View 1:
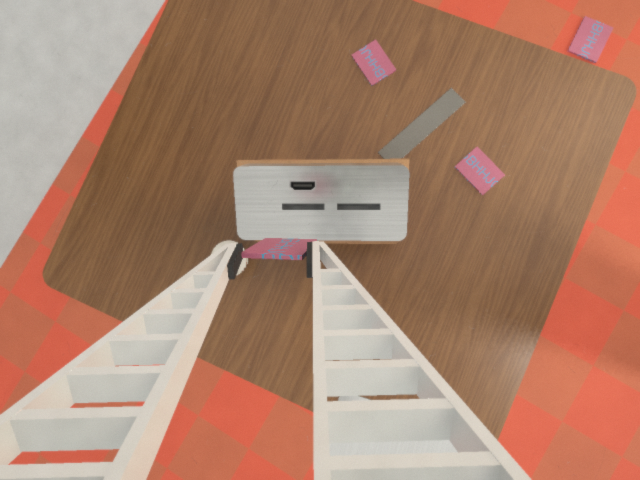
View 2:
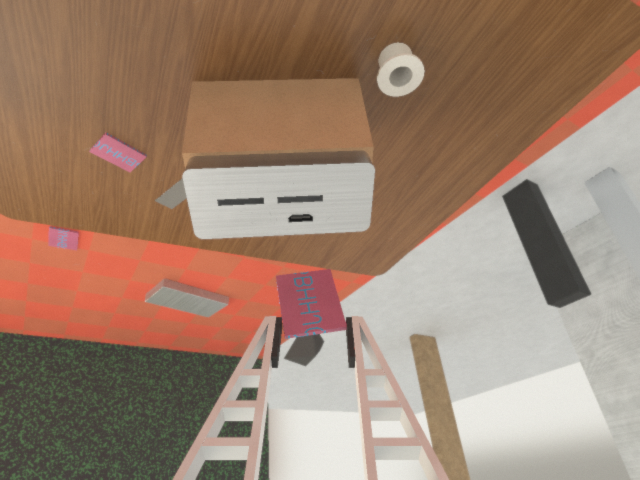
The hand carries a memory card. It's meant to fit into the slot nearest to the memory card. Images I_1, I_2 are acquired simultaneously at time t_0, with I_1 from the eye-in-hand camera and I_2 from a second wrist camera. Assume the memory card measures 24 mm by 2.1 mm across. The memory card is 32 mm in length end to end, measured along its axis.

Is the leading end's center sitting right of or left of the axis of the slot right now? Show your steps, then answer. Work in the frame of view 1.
Leading end at (291,240), slot at (303,206)
Gap along the axis ≈ 67.9 mm
Pushed straight in, it lands at (306,210)
Its miss has a component of 3.4 px right
Scale that way ≈ 1.63 px/mm
Offset = 3.4 / 1.63 = 2.1 mm
=> right
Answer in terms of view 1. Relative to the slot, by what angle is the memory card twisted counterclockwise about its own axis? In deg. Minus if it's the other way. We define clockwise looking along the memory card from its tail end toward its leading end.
0
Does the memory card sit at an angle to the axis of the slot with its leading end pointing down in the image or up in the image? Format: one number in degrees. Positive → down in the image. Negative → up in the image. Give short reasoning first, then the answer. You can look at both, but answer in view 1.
Leading end at (291,240)
30 mm back along its center line: (272,255)
If it were straight, that would be at (280,262)
The difference has a component of 6.4 px up in the image
At about 2.48 px/mm, that's 6.4 / 2.48 = 2.6 mm
Its tail end leans asin(2.6 / 30) = 5° that way, so its leading end points down in the image
=> 5
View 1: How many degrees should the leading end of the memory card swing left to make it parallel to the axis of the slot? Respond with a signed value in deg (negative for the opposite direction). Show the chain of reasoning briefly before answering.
Leading end at (291,240)
30 mm back along its center line: (272,255)
If it were straight, that would be at (280,262)
The difference has a component of 7.6 px left
At about 2.59 px/mm, that's 7.6 / 2.59 = 2.9 mm
Its tail end leans asin(2.9 / 30) = 6° that way, so its leading end points right
=> 6
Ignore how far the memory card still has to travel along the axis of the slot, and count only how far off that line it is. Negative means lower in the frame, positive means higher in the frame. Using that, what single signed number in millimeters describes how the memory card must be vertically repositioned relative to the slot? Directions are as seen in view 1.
+2.2 mm
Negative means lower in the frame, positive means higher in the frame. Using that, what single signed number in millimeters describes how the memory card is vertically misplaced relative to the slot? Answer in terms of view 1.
-2.2 mm
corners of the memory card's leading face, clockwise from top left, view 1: (265,237), (317,239), (317,243), (265,242)
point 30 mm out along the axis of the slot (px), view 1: (297,217)
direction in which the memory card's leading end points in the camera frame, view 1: [0.17, -0.18, 0.97]
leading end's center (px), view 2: (303,273)
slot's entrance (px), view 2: (300,199)
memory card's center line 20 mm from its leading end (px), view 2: (311,308)
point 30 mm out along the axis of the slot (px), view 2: (303,228)
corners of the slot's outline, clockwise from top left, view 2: (277,197), (322,195), (322,201), (277,203)
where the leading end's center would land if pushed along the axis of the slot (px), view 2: (296,196)
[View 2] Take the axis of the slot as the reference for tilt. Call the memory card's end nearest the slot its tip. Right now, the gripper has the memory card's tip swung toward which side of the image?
Left
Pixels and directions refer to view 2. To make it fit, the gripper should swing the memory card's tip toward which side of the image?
Right
